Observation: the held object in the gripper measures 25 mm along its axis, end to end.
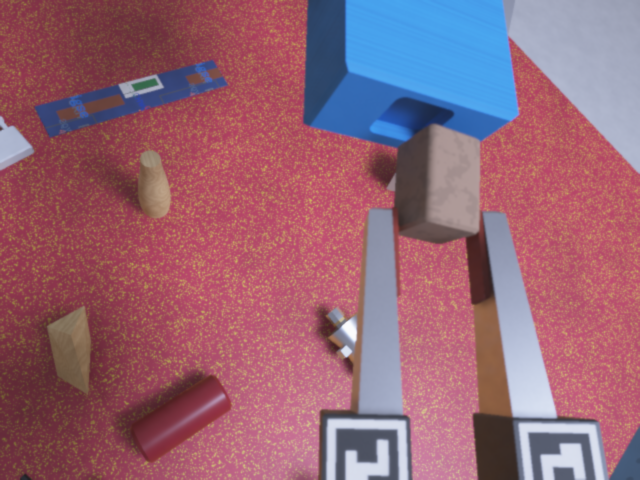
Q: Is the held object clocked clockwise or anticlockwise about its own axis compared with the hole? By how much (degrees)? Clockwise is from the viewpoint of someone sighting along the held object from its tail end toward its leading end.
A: clockwise, 1°
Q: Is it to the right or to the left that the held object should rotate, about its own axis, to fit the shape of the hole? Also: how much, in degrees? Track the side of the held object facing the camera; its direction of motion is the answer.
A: left, 1°
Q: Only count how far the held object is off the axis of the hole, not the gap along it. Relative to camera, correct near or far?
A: Near
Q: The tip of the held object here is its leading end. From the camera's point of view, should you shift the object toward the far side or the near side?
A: The near side
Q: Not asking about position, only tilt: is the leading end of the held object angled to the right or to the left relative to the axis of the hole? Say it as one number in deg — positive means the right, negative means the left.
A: +6
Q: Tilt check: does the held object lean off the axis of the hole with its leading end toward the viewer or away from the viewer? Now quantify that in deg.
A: toward, 3°
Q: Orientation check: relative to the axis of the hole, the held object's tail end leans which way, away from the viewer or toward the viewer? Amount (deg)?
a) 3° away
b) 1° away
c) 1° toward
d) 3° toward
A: a
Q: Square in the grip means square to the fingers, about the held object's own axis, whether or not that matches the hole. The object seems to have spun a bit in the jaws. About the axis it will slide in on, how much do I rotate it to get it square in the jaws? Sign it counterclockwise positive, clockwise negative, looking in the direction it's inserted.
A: 22°
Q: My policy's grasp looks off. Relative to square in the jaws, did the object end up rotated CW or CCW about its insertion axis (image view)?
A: CW
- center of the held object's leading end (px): [437, 142]
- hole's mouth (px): [410, 121]
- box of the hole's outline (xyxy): [366, 94, 458, 144]
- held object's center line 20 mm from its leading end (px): [434, 215]
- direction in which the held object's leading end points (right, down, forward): [0.10, -0.96, 0.25]
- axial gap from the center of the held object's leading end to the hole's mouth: 0.40 cm
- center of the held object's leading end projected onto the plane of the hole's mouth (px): [436, 129]
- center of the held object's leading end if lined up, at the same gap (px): [411, 135]
